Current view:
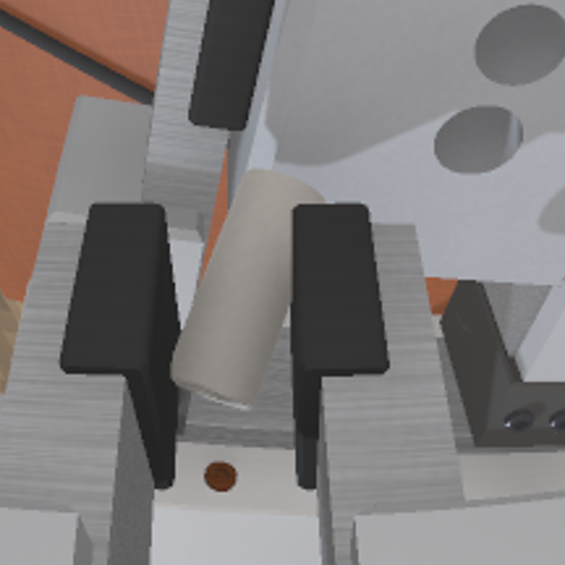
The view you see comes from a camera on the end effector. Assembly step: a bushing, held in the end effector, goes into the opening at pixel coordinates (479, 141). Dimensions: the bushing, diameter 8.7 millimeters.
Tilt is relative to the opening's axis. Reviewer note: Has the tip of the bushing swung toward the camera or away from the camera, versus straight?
The tip has swung 19° toward the camera.

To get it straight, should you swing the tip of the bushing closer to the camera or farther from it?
farther

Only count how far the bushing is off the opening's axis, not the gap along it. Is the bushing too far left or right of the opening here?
left

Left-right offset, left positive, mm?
20.5 mm

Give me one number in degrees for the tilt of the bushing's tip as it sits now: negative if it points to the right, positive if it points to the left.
-26°

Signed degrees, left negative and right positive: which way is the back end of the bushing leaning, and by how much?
-26°
